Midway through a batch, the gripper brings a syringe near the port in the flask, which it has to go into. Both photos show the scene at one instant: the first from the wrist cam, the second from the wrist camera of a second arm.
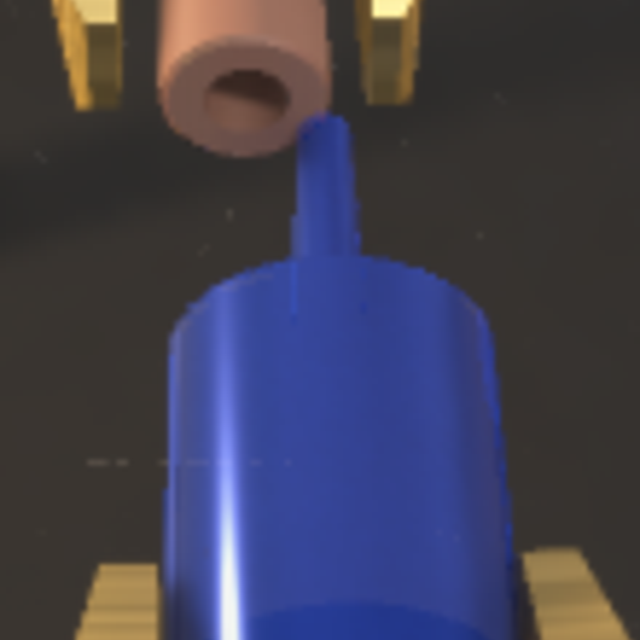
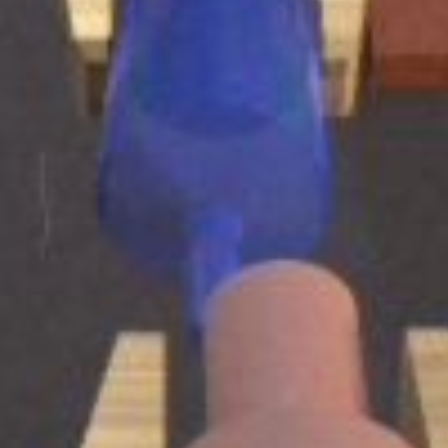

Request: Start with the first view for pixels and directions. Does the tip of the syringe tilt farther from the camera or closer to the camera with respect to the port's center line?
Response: Closer
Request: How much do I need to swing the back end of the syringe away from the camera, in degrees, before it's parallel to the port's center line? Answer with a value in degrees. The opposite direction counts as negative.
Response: -2.6
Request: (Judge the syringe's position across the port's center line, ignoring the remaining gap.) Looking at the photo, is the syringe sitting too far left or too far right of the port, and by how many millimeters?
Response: Too far right, 5 mm
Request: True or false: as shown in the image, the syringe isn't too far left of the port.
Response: True
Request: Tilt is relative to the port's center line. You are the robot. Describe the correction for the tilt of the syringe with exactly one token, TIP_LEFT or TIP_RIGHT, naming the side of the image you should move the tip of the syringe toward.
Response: TIP_LEFT
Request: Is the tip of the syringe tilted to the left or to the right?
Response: The tip is tilted to the right.
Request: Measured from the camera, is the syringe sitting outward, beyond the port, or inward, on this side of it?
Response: Outward
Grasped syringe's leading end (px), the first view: x=323, y=131
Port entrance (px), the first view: x=246, y=100
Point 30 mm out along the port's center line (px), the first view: x=265, y=483
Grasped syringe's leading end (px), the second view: x=210, y=339
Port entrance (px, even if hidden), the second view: x=279, y=313
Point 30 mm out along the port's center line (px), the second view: x=260, y=83
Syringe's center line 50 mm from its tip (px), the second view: x=215, y=8
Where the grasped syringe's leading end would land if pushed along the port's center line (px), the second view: x=210, y=341
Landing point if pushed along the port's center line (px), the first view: x=323, y=129
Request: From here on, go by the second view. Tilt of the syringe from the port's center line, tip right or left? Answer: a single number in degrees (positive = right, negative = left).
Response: -1.5
